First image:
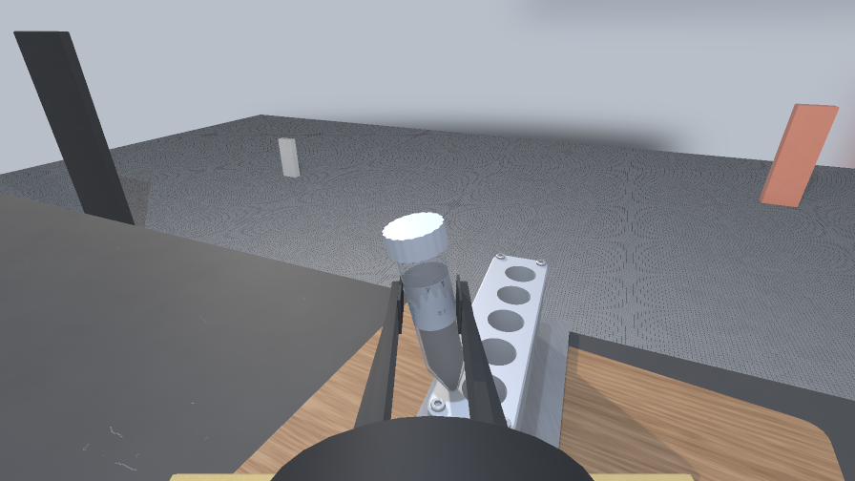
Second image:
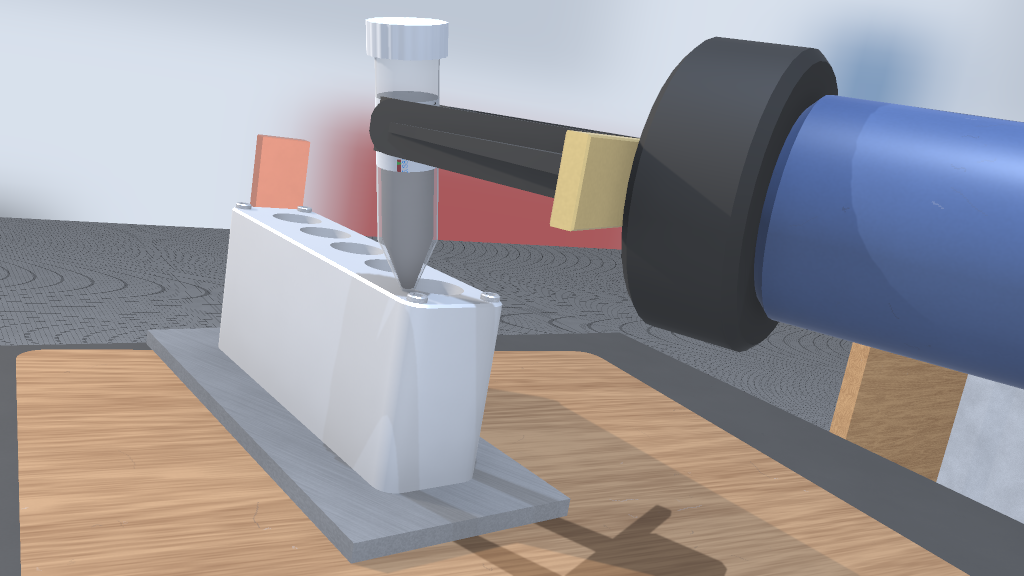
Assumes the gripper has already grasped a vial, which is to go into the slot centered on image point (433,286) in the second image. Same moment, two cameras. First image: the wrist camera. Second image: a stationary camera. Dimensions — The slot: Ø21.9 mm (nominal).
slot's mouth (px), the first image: (484, 389)
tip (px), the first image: (453, 388)
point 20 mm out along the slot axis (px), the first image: (486, 357)
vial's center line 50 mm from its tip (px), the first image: (432, 304)
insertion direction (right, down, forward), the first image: [0.00, 0.89, 0.45]
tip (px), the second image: (407, 288)
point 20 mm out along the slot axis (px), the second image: (442, 231)
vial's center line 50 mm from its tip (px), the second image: (407, 144)
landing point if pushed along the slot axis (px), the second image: (407, 290)
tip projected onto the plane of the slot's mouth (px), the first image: (453, 389)
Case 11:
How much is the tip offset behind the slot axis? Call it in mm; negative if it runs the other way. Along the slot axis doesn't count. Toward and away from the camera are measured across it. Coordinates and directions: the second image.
-12.3
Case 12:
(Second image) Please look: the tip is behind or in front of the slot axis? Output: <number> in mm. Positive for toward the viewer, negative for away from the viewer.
12.3
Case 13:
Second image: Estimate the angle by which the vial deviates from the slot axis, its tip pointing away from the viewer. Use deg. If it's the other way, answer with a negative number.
9.2
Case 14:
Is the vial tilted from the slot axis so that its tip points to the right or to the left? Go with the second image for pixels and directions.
right
